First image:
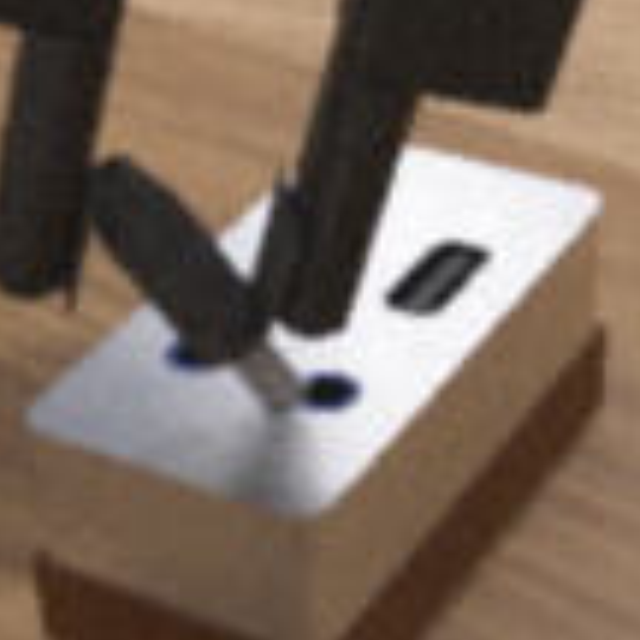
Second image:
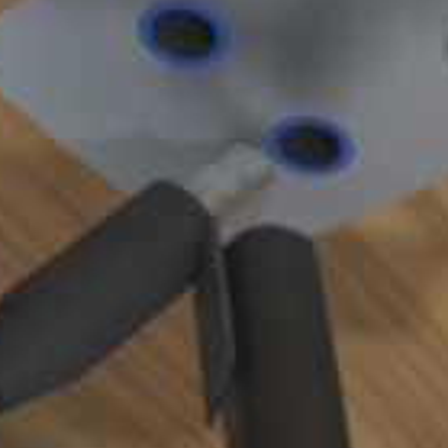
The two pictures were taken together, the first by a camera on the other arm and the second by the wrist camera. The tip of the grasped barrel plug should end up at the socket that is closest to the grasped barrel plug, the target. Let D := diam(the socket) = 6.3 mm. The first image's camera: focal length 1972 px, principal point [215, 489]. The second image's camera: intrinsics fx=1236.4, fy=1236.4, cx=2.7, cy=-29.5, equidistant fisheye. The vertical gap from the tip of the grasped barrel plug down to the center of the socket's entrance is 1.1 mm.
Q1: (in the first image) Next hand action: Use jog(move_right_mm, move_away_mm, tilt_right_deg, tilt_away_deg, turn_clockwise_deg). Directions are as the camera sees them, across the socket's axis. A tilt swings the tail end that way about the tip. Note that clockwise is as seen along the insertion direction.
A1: jog(4.2, 3.1, 30, 2, 0)
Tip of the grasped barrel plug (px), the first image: [290, 401]
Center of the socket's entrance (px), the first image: [326, 391]
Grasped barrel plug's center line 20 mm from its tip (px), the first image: [189, 280]
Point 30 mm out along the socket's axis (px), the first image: [315, 158]
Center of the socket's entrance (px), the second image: [310, 146]
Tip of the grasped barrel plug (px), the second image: [258, 162]
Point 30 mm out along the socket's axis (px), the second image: [255, 420]
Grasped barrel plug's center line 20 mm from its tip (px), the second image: [113, 280]
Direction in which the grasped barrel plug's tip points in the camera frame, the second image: [0.74, -0.43, 0.52]
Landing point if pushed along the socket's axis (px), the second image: [259, 154]
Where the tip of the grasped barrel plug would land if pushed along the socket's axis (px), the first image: [291, 409]
